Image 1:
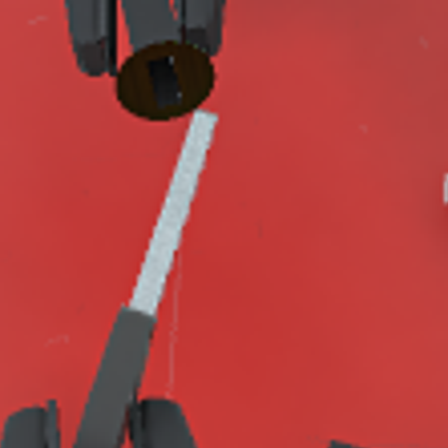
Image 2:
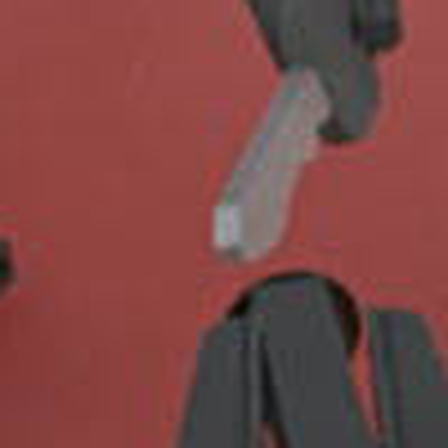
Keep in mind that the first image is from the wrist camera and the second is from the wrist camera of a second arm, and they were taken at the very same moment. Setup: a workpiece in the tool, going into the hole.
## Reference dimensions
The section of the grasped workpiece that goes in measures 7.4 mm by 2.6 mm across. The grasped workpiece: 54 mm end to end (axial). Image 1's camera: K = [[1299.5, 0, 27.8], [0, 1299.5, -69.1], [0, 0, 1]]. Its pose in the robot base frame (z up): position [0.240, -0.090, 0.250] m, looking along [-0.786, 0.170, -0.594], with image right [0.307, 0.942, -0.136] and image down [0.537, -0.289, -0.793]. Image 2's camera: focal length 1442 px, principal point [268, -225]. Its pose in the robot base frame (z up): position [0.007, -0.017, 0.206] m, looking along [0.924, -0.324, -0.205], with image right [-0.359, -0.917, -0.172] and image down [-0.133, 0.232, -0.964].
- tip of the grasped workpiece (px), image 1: [206, 117]
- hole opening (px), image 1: [164, 81]
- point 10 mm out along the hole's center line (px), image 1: [177, 131]
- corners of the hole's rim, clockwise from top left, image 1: [146, 61], [172, 55], [182, 101], [157, 107]
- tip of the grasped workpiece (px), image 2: [232, 255]
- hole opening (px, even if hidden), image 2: [291, 334]
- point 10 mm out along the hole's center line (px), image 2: [273, 271]
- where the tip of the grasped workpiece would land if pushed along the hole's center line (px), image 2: [247, 323]
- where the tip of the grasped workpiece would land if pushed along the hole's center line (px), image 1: [191, 64]
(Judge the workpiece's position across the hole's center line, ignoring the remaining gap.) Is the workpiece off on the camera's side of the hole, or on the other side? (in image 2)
the camera's side
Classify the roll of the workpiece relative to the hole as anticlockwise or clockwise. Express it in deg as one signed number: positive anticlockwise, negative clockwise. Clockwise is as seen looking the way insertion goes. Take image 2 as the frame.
-19
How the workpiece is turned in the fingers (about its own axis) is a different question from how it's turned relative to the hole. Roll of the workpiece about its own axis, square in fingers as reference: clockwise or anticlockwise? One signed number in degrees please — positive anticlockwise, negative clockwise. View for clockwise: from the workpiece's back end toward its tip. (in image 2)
-9
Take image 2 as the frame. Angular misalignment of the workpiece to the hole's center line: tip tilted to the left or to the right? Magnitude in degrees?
left, 24°
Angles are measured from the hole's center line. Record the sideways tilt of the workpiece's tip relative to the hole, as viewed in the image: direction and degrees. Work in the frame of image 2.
Left, 24°
